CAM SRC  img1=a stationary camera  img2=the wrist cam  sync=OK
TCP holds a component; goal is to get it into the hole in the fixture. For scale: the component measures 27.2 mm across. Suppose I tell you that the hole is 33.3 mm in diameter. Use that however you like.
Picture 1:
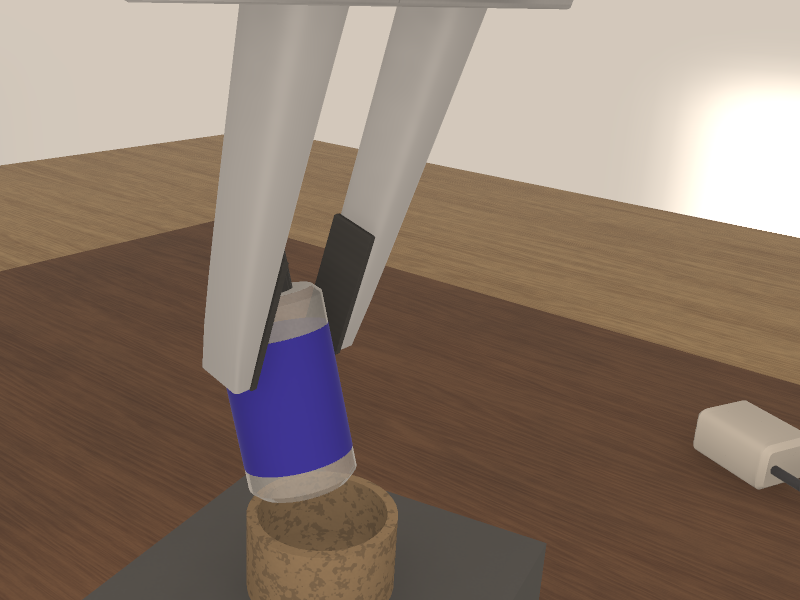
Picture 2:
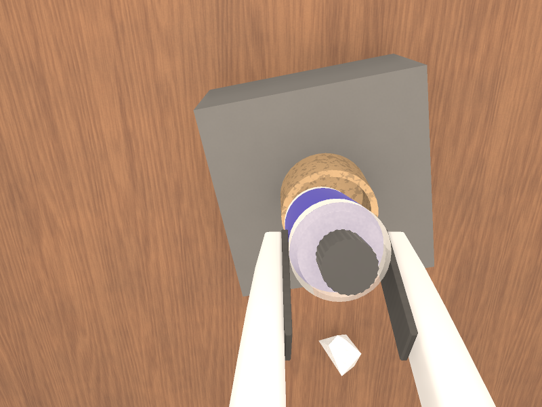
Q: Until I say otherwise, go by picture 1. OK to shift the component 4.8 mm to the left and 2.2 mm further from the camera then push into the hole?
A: No. That move goes the wrong way. Tilt the component's back end 12.6 degrees to the right and 11.4 degrees nearer to the camera, pivoting on its leading end. Shift the component 4.8 mm to the right and 2.2 mm further from the camera. Then guide it straight in.
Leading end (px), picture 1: [304, 482]
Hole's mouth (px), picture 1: [322, 511]
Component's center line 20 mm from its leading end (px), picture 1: [288, 406]
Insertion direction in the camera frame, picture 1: [-0.06, 0.94, 0.35]
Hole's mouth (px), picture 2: [329, 215]
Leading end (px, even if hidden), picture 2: [320, 222]
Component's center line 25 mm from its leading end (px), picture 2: [329, 235]
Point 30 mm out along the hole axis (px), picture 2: [340, 255]
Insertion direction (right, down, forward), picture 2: [0.00, -0.41, 0.91]
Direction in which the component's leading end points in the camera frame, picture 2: [0.00, -0.13, 0.99]
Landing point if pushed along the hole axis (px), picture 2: [317, 211]
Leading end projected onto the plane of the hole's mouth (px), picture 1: [303, 516]

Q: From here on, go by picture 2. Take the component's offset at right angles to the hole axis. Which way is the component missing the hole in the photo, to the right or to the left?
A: It's missing it to the left.

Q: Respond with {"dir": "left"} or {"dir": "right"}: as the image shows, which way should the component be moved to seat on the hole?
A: {"dir": "right"}
